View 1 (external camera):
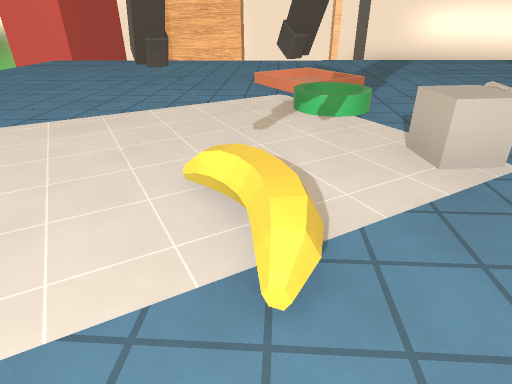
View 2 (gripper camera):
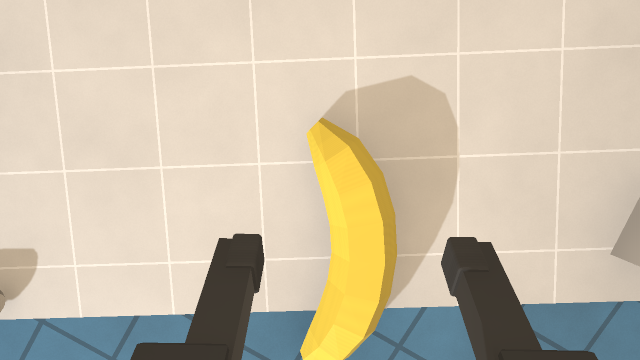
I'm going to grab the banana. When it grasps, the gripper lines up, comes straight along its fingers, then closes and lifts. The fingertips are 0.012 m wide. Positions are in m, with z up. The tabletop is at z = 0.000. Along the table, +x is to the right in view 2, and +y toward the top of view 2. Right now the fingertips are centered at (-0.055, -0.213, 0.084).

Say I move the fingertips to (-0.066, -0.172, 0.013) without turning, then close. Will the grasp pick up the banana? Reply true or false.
false
